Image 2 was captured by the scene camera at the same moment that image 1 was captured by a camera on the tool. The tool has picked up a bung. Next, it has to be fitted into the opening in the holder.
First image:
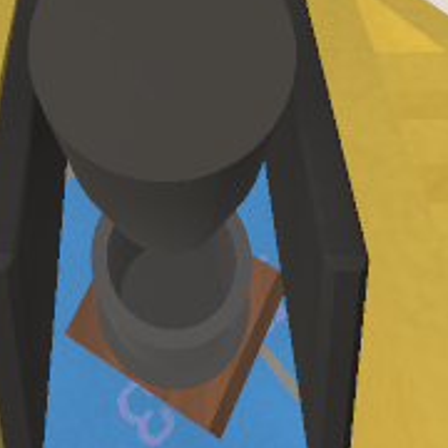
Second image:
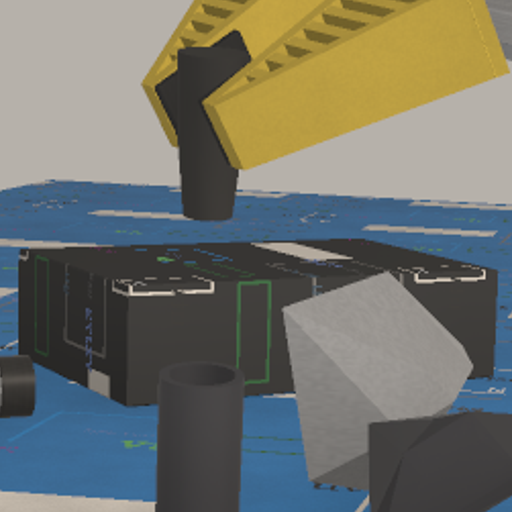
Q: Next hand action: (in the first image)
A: It's lined up and straight, so guide it straight in.

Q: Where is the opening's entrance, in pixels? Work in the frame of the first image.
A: (170, 257)

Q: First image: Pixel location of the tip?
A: (167, 187)

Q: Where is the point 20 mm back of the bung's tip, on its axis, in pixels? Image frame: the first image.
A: (164, 123)

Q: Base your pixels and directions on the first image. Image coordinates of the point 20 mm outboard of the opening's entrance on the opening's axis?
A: (169, 224)

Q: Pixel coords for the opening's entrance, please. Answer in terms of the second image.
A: (201, 374)

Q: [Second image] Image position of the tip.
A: (207, 215)

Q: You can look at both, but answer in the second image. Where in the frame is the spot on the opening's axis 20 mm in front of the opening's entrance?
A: (204, 290)

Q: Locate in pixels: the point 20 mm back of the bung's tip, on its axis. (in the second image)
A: (210, 127)

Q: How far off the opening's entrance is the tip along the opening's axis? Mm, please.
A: 37.4 mm

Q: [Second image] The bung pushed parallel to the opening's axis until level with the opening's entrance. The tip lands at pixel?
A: (202, 374)

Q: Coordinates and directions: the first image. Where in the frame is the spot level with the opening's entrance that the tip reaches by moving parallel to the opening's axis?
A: (169, 258)
